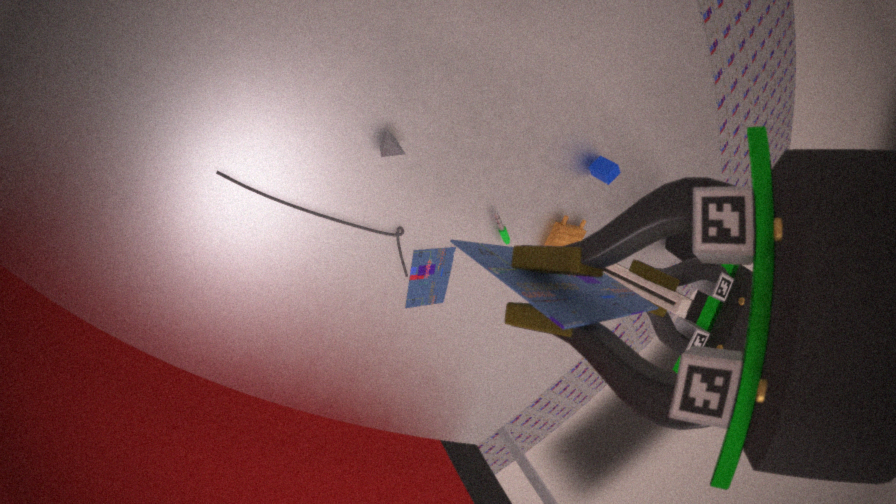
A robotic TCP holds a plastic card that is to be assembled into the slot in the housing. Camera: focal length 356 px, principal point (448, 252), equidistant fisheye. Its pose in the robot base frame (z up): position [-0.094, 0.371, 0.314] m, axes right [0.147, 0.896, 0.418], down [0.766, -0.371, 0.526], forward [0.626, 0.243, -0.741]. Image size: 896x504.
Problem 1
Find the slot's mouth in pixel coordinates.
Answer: (630, 282)
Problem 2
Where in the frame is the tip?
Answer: (614, 280)
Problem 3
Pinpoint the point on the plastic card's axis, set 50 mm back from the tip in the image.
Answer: (561, 279)
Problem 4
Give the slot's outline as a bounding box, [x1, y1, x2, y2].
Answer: [589, 261, 675, 305]
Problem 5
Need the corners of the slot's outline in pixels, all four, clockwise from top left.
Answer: (591, 261), (675, 301), (673, 305), (589, 264)
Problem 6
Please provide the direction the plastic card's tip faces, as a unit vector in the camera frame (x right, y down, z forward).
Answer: [0.77, 0.07, 0.63]
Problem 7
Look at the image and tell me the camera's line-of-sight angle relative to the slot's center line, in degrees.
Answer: 18°
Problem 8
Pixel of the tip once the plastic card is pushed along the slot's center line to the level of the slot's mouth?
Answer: (626, 282)
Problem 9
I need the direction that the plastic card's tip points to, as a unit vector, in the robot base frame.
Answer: [0.56, 0.82, -0.11]
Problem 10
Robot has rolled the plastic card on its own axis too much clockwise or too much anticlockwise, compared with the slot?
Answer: clockwise
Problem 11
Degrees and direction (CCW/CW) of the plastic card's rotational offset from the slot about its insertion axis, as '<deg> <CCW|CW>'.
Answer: 5 CW
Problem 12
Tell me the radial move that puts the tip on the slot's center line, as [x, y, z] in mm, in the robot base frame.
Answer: [-1.1, 1.2, 1.9]
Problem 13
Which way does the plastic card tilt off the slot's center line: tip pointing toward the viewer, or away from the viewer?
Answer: Toward
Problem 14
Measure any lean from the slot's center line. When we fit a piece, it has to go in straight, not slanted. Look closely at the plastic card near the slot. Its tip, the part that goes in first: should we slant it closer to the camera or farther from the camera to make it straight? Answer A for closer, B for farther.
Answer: B
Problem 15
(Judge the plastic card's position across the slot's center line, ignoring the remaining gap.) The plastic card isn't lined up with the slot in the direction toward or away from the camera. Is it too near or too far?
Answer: Too far
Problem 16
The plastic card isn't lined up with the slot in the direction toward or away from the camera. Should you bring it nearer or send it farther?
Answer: Nearer
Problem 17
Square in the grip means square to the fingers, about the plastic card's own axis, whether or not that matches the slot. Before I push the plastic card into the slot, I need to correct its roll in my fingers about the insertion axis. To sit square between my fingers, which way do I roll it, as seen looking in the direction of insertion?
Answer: Counterclockwise
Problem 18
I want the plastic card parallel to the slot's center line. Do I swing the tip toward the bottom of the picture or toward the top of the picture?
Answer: Down
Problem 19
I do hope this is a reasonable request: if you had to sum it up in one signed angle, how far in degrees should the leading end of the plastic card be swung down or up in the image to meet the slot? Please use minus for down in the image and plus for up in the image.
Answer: -5°
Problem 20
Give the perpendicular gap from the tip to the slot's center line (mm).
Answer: 2.5 mm
